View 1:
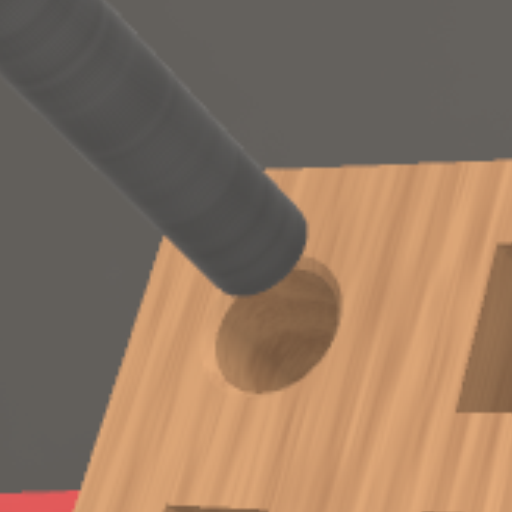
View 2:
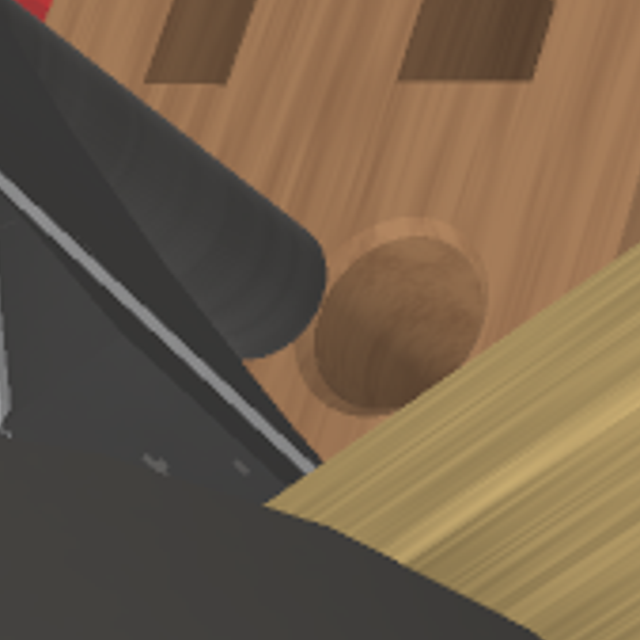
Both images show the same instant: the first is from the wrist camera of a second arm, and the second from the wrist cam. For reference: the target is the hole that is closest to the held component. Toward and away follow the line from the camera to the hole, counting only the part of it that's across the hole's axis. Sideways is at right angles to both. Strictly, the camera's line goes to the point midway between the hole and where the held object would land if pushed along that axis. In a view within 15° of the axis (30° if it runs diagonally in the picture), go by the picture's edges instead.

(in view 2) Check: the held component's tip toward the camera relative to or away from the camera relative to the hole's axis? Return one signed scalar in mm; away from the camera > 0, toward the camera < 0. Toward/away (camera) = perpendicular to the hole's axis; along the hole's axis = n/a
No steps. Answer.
1.9
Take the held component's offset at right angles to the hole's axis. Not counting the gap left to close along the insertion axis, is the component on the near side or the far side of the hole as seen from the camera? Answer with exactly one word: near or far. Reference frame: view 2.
far
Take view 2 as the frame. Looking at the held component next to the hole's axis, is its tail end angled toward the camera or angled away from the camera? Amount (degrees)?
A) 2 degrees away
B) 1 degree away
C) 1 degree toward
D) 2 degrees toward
D
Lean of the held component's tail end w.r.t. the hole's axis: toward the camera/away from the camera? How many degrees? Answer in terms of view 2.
Toward, 2 degrees
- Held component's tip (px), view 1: [258, 248]
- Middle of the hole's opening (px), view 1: [270, 325]
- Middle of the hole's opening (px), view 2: [388, 315]
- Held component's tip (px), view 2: [261, 289]
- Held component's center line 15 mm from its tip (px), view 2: [162, 214]
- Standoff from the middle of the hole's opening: 11.8 mm
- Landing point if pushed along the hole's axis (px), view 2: [335, 350]
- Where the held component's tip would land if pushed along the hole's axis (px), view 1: [309, 296]
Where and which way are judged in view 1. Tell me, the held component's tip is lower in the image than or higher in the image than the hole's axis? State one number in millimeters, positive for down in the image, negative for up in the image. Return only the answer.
-5.6
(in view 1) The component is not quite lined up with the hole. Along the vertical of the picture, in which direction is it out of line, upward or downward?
Upward
